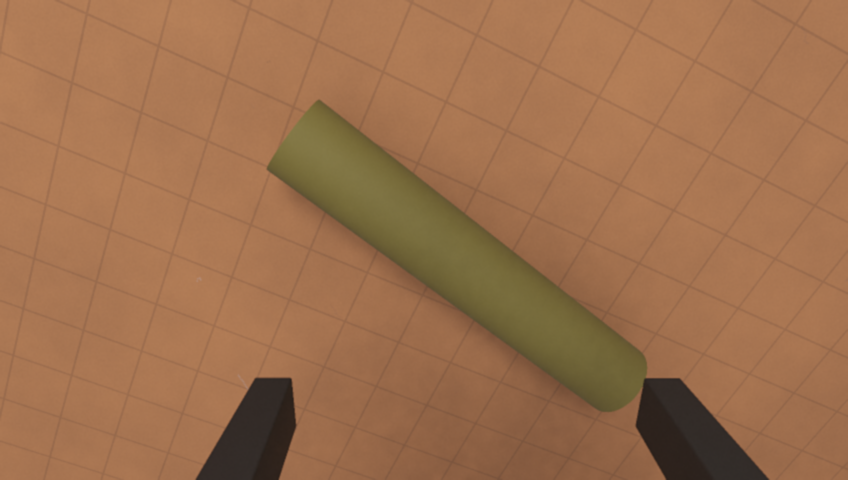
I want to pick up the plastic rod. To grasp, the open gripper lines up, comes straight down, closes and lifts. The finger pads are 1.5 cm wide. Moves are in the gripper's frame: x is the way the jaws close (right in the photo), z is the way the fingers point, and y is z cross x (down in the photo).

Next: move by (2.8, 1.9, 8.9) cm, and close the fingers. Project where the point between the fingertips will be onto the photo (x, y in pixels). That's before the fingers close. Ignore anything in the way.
(513, 303)

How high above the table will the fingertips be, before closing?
2.2 cm

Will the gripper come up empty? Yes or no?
Yes
